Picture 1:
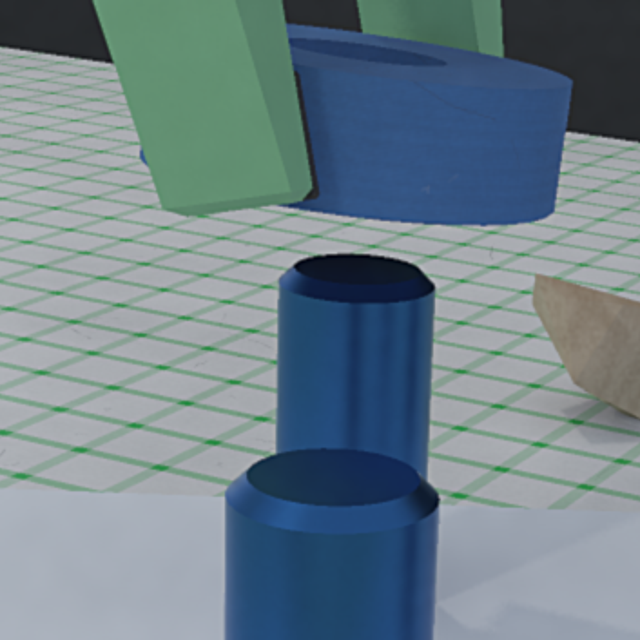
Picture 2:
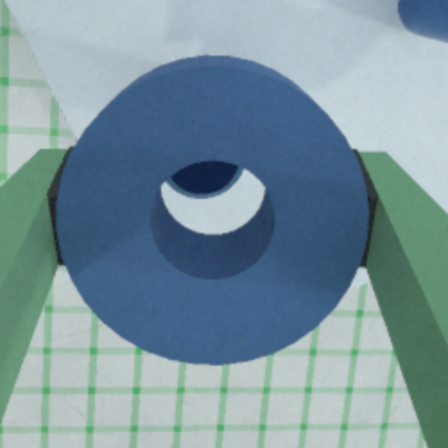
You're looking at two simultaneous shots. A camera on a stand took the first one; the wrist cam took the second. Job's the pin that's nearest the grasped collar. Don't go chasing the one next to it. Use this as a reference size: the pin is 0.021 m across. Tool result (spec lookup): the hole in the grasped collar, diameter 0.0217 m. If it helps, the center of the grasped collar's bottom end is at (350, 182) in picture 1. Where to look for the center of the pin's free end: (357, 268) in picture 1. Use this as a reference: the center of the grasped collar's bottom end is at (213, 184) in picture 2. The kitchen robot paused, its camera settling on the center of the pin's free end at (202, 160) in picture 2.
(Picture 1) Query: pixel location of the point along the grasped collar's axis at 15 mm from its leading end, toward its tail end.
(362, 67)
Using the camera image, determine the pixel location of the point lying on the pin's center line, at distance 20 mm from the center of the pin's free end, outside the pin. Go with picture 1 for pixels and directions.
(362, 119)
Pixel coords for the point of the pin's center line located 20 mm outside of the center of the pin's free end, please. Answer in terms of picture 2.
(209, 198)
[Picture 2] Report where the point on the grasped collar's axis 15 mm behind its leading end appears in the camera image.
(212, 216)
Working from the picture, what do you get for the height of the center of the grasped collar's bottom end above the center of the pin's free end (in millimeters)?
11.8 mm
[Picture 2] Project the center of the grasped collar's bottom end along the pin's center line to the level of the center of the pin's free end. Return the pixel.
(208, 163)
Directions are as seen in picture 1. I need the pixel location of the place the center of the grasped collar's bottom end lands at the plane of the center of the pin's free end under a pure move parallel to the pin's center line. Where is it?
(347, 270)
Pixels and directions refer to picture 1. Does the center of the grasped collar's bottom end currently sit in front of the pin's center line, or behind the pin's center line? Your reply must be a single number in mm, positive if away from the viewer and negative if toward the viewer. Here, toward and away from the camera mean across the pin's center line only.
-1.0
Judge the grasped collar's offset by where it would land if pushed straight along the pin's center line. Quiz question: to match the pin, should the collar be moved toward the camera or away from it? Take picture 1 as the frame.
Away from it
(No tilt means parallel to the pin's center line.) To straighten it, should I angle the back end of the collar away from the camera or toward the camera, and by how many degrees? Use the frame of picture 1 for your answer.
Toward the camera, 3 degrees
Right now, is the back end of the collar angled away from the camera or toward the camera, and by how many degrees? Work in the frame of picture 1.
Away from the camera, 3 degrees
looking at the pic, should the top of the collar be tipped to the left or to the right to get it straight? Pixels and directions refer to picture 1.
left
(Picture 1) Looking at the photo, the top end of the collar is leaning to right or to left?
right
